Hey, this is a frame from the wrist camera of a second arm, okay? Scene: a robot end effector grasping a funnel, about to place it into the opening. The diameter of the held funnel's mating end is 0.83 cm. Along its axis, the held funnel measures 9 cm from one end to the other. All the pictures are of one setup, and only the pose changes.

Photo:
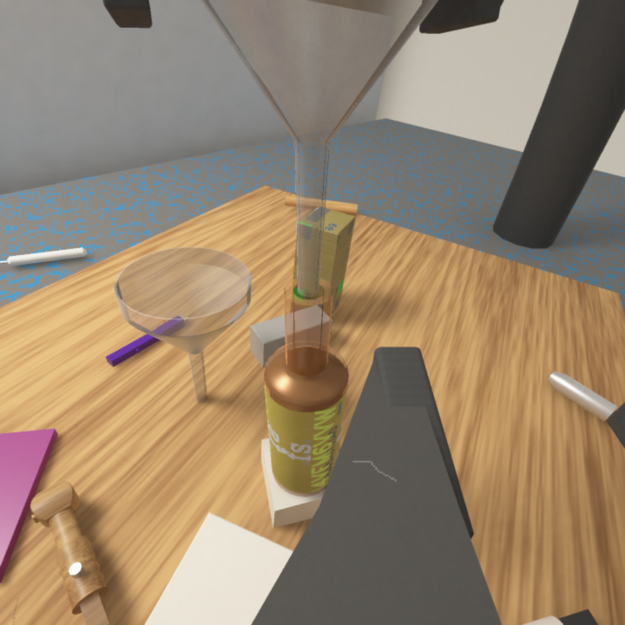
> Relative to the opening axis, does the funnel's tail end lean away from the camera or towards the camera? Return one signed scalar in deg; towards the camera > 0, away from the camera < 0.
0
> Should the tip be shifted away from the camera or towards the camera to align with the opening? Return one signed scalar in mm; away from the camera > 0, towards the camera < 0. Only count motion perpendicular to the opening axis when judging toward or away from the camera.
0.2

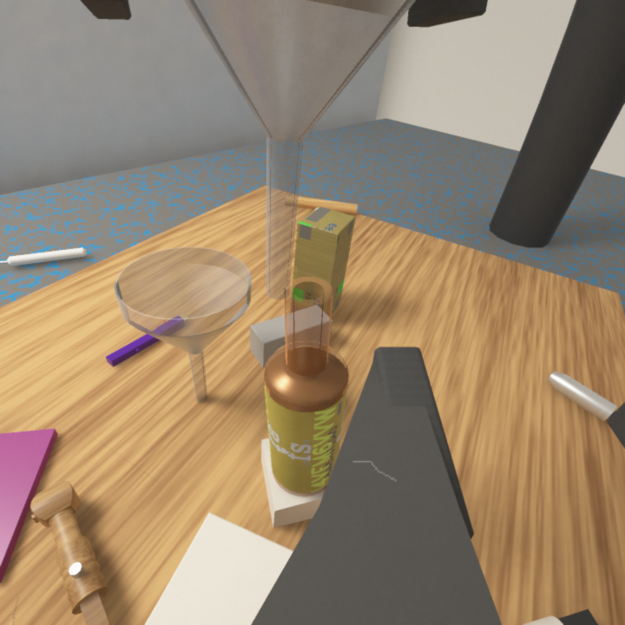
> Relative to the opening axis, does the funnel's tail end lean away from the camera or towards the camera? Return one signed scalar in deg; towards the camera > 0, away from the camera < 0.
-1
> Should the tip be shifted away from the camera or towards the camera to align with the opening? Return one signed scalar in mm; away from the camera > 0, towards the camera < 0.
3.3

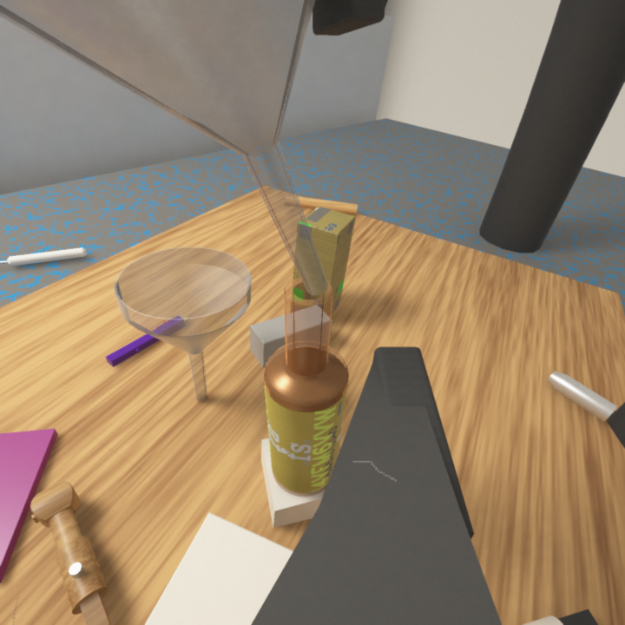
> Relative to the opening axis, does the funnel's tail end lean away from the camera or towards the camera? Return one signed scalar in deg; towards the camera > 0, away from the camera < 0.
9
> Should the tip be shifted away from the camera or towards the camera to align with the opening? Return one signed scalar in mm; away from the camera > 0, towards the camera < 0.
3.6

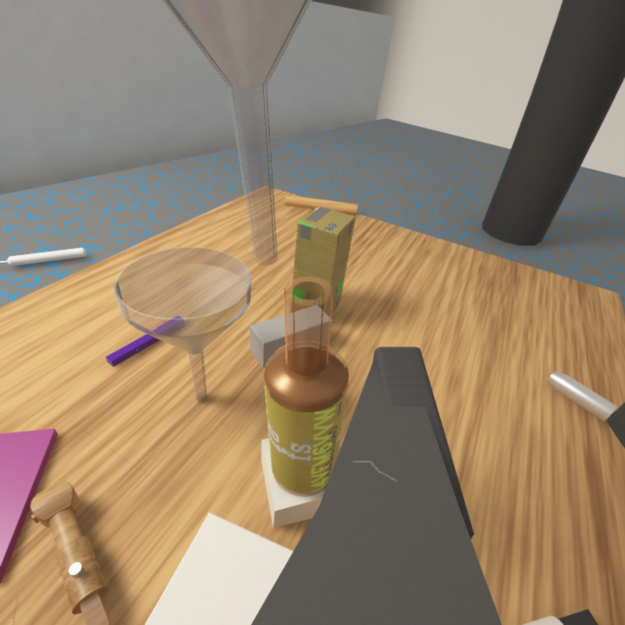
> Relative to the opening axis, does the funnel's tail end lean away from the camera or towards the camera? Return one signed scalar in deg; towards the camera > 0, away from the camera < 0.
0

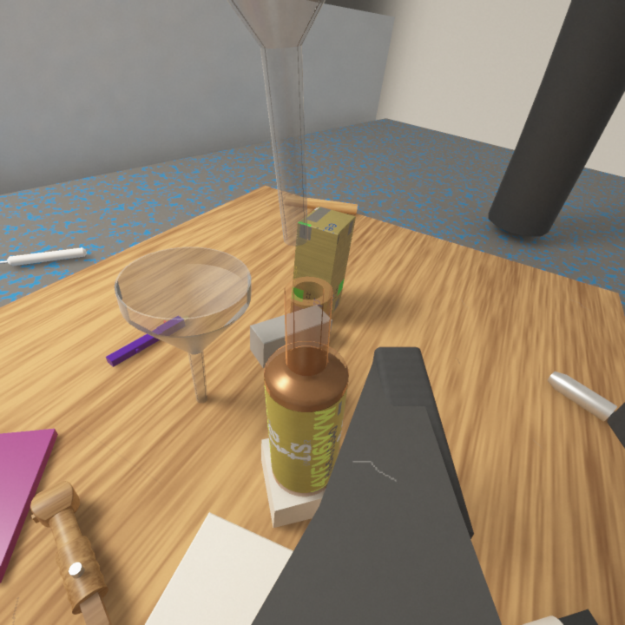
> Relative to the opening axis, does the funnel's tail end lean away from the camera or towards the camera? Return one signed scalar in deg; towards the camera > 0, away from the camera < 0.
1
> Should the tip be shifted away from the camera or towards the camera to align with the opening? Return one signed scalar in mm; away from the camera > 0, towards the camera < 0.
1.3

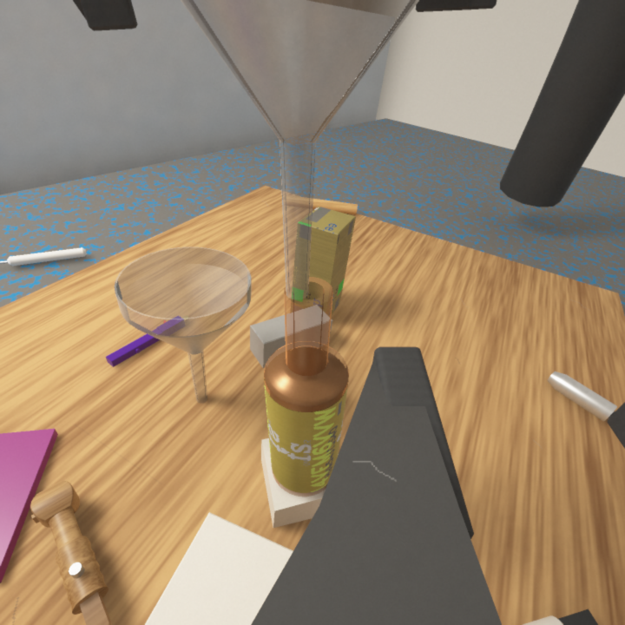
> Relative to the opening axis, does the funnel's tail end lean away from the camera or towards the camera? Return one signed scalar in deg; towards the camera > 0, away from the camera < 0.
0
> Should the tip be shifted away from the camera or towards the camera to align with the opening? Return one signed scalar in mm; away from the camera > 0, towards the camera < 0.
2.8

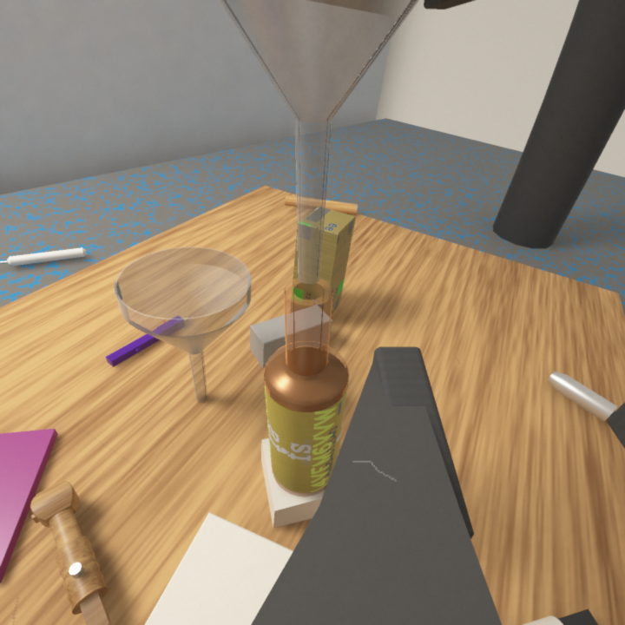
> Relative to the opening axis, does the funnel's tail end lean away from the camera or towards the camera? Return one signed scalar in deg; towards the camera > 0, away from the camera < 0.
0
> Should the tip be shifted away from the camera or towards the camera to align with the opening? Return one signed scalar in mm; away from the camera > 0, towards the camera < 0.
0.0

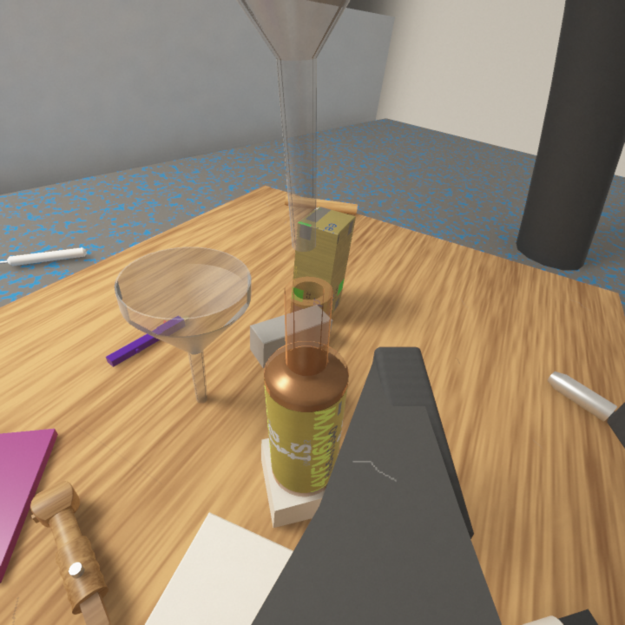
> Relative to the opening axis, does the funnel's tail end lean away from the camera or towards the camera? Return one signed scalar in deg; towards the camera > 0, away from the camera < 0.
1
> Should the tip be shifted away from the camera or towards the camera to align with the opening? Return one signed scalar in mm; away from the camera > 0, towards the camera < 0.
0.9
